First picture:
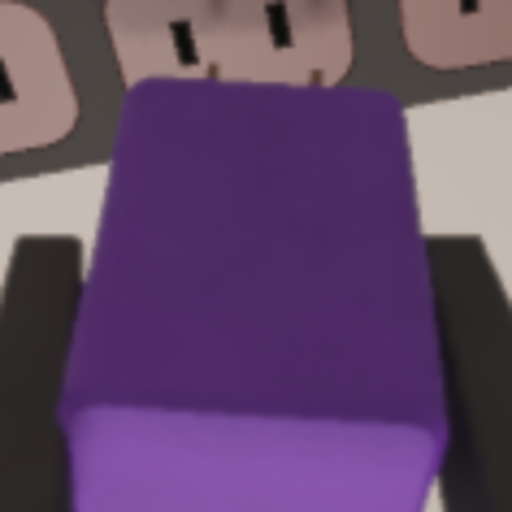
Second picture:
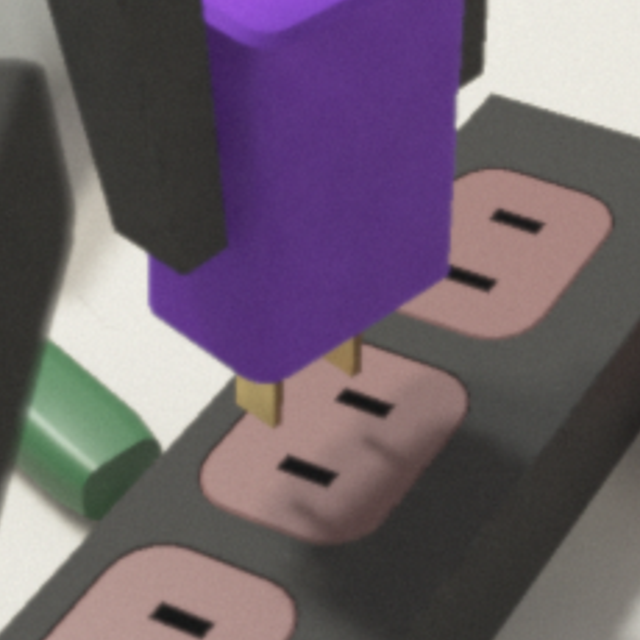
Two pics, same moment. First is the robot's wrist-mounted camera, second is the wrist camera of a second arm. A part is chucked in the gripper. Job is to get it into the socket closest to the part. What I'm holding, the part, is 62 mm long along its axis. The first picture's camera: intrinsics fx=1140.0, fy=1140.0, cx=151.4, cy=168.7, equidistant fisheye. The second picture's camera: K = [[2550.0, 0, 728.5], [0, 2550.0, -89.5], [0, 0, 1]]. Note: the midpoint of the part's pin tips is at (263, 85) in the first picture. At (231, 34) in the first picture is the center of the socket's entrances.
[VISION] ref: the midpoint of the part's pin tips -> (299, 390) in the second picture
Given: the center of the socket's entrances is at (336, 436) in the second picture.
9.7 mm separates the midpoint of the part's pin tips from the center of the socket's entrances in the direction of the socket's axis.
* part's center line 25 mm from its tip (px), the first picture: (259, 211)
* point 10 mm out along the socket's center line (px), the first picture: (236, 78)
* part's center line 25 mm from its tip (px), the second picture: (302, 225)
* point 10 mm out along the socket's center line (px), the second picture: (328, 376)
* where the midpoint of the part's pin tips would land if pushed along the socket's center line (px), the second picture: (307, 447)
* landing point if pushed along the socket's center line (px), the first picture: (257, 42)
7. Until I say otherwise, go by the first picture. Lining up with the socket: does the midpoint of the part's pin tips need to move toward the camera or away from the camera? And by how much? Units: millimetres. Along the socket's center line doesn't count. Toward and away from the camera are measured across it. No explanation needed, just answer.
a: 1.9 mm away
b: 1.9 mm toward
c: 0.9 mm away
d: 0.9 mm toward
b
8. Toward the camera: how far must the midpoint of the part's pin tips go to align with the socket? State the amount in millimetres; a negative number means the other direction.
+1.9
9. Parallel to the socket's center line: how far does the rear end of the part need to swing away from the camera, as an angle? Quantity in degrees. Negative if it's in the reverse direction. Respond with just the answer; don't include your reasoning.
+4
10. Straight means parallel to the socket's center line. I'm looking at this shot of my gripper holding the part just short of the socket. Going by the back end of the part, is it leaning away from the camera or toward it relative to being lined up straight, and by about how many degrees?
Toward the camera, 4°
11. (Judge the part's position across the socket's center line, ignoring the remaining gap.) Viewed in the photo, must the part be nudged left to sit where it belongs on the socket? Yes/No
Yes
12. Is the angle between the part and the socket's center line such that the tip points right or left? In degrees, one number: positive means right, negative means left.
+5
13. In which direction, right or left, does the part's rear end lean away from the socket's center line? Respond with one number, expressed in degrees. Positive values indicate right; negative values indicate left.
-5
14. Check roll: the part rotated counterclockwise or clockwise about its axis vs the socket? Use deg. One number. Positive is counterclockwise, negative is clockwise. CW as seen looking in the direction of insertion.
-13
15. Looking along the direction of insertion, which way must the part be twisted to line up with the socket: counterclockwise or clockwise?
counterclockwise
